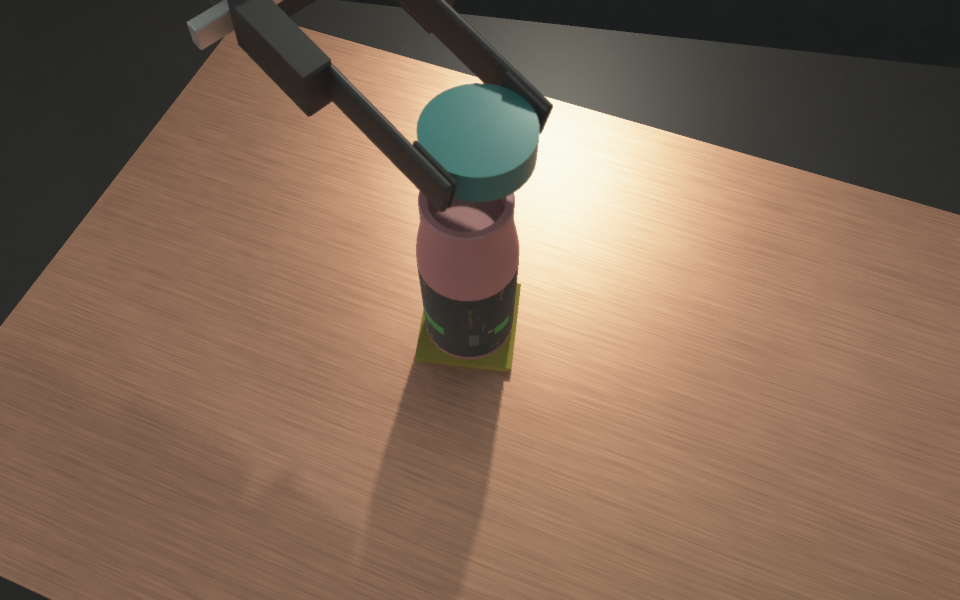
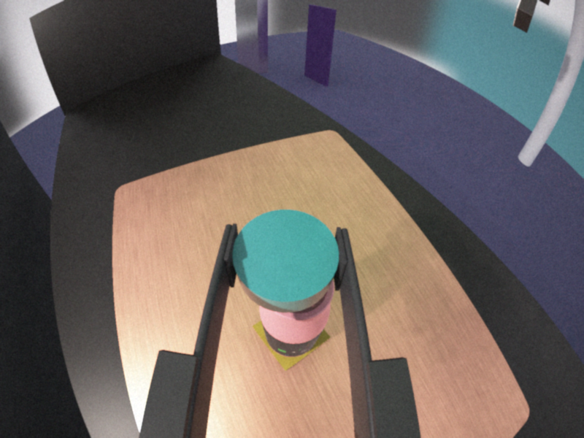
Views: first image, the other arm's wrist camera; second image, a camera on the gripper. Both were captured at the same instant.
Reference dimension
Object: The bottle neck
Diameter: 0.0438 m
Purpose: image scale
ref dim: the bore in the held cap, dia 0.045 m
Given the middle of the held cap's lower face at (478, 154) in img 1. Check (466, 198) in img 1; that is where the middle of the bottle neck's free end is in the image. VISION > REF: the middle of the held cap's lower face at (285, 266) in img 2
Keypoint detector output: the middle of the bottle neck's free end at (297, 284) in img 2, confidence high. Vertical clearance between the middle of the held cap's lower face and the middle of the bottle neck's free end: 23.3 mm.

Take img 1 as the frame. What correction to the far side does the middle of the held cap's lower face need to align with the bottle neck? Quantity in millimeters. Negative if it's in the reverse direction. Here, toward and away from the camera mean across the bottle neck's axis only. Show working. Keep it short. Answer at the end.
Img 1: lower end at (478, 154), bottle neck at (466, 198)
Img 2: lower end at (285, 266), bottle neck at (297, 284)
Let g be the gap along the axis, d the offset away from img 1's camera, and s the offset to the right in img 1
s ≈ 5.3 mm
In img 1 it looks 18.1 mm out along the axis: 0.59 g + 0.81 d - 0.01 s = 18.1
In img 2 it looks 8.4 mm out along the axis: 0.4 g - 0.73 d + 0.56 s = 8.4
Solving: g = 23.4 mm, d = 5.4 mm
Answer: -5.4
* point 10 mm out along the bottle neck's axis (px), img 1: (466, 184)
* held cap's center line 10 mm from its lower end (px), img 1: (478, 138)
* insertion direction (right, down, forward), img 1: [0.00, 0.46, 0.89]
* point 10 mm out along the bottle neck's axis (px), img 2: (298, 277)
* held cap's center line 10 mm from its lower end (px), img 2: (285, 257)
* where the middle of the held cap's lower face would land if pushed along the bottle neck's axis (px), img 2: (285, 284)
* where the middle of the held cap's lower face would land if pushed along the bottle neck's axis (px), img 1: (478, 188)
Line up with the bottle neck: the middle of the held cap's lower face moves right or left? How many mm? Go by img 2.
7.6 mm right
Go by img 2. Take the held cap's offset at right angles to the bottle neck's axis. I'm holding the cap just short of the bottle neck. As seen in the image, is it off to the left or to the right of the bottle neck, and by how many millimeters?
To the left, 7.6 mm
